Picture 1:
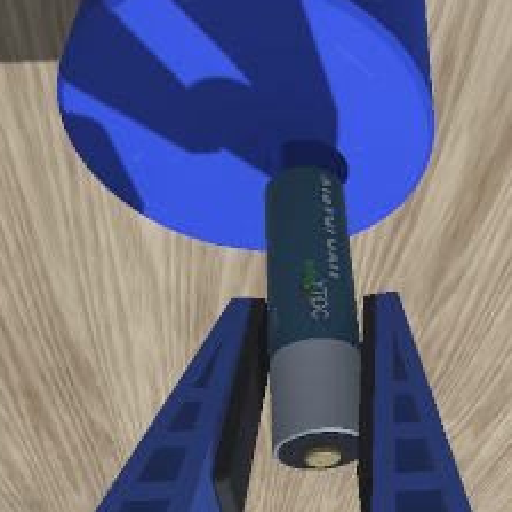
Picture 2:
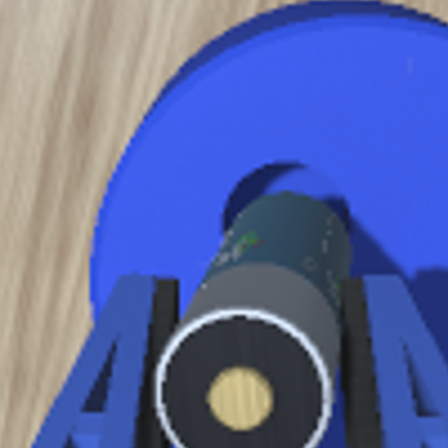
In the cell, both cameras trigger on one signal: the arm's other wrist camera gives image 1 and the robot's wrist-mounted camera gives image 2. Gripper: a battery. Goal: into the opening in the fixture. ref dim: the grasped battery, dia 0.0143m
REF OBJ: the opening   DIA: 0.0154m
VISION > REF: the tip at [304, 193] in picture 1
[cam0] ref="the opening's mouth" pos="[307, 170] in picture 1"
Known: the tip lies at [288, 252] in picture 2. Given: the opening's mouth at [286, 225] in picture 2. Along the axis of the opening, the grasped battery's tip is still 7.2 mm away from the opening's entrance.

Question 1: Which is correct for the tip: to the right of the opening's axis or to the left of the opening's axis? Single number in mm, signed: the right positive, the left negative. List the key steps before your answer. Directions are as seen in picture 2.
Tip at [288, 252], opening at [286, 225]
Gap along the axis ≈ 7.2 mm
Pushed straight in, it lands at [287, 237]
Its miss has a component of 0.8 px to the right
Scale that way ≈ 8.42 px/mm
Offset = 0.8 / 8.42 = 0.1 mm
So: 0.1

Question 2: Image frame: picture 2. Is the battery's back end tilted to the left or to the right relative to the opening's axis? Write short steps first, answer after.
Tip at [288, 252]
50 mm back along its center line: [242, 395]
If it were straight, that would be at [301, 400]
The difference has a component of 59.8 px to the left
At about 12.71 px/mm, that's 59.8 / 12.71 = 4.7 mm
Its back end leans asin(4.7 / 50) = 5° that way, so its tip points to the right
So: Left

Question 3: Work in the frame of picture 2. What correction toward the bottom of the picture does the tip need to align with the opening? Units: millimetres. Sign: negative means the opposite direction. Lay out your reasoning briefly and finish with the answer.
Tip at [288, 252], opening at [286, 225]
Gap along the axis ≈ 7.2 mm
Pushed straight in, it lands at [287, 237]
Its miss has a component of 12.9 px toward the bottom of the picture
Scale that way ≈ 8.19 px/mm
Offset = 12.9 / 8.19 = 1.6 mm
So: -1.6

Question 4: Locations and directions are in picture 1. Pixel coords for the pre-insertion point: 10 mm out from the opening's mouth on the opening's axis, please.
[305, 210]

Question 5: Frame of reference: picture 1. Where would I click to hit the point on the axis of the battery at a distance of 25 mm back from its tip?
[312, 308]

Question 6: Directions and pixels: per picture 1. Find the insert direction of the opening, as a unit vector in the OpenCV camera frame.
[-0.03, -0.83, 0.55]

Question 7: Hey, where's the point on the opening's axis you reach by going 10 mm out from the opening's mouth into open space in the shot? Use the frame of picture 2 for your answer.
[288, 244]

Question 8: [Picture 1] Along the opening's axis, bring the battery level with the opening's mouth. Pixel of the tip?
[306, 164]

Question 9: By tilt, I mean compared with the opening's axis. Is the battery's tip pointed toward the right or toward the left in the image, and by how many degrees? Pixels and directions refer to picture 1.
Toward the left, 5°

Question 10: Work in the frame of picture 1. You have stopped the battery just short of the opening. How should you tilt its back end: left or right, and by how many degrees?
Left, 5°
